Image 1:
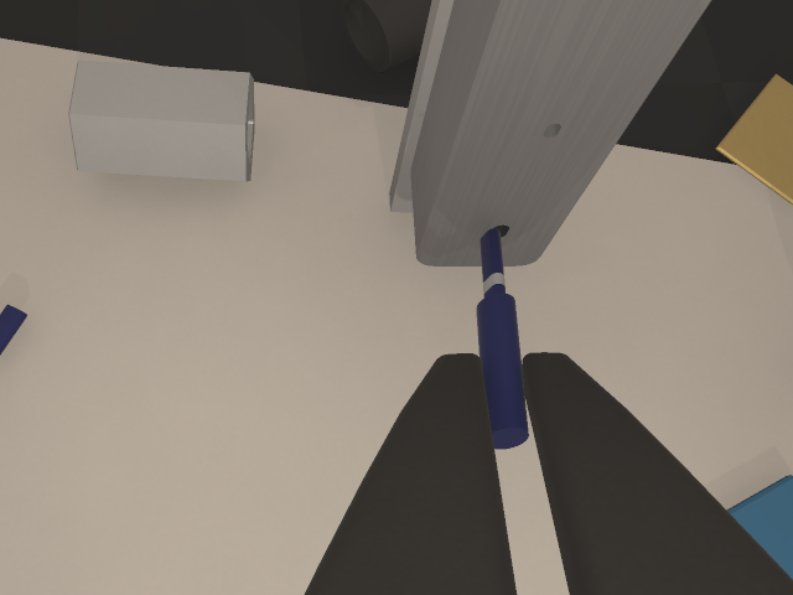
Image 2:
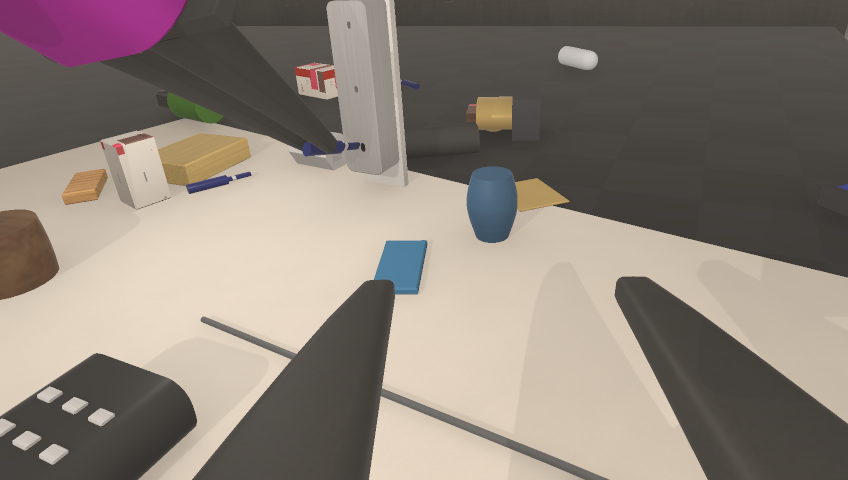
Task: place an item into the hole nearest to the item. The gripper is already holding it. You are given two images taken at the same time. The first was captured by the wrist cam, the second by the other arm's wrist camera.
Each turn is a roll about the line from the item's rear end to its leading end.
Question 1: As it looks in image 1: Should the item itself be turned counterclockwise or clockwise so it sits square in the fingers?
counterclockwise
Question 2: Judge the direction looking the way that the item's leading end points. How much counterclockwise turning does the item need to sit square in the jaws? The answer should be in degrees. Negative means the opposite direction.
31
